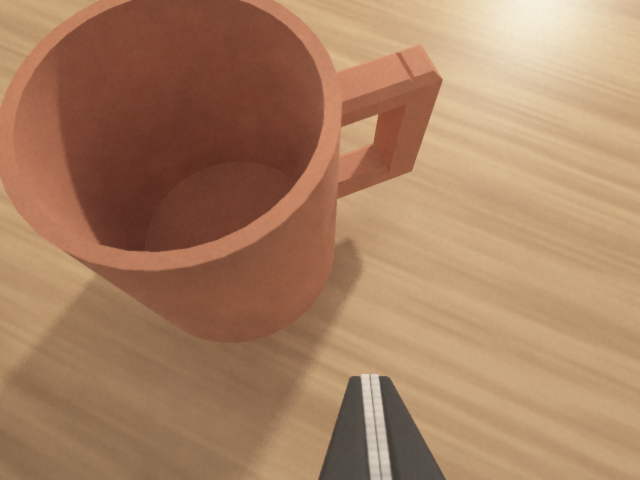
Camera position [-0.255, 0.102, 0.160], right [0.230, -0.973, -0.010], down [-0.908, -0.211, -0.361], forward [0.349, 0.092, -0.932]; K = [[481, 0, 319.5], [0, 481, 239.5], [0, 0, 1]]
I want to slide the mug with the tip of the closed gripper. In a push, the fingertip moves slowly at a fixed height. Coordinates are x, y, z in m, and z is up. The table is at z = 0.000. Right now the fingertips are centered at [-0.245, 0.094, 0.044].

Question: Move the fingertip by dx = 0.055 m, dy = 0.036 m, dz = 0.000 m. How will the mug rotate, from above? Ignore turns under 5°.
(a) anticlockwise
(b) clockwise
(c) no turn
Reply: a

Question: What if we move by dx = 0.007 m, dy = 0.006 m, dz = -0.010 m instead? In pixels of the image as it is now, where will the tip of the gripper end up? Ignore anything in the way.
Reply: [348, 357]

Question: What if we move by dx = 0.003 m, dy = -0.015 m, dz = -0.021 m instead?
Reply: [417, 395]

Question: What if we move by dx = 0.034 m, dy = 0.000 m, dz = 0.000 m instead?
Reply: [394, 253]

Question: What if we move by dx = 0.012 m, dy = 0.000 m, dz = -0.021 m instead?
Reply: [370, 352]

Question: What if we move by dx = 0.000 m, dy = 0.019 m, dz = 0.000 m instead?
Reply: [288, 370]

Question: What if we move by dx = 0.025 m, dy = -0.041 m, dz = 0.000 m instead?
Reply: [555, 322]
